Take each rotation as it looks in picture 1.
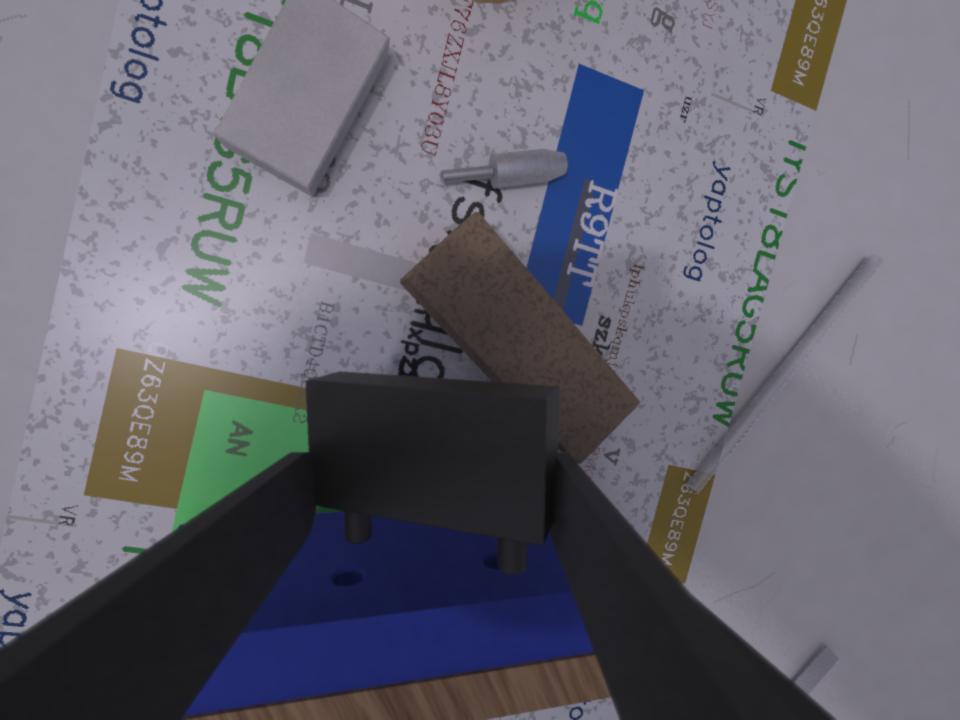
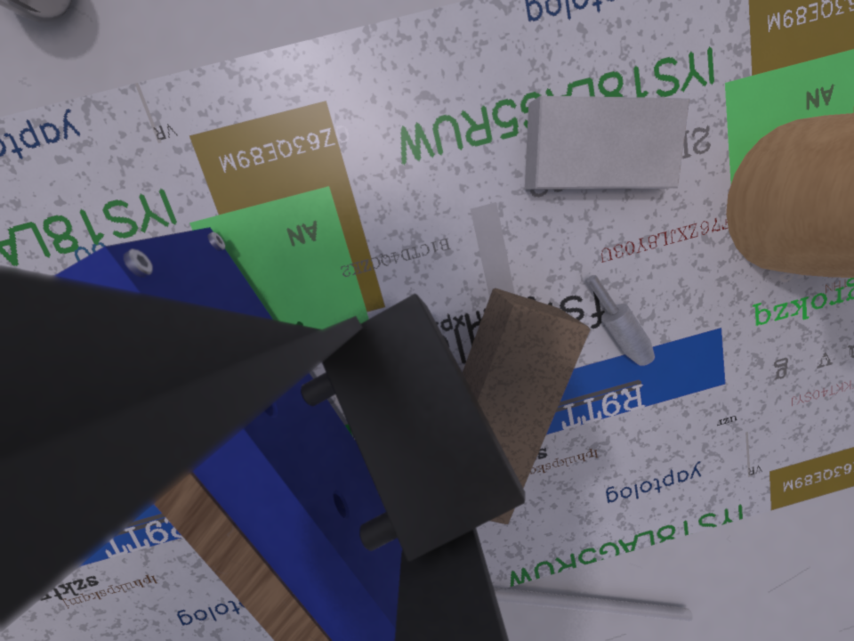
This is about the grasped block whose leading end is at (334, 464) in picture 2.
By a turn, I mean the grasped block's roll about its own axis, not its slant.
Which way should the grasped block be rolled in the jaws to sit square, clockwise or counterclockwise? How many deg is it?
counterclockwise, 21 degrees
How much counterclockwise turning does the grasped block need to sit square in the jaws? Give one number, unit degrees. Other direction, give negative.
21
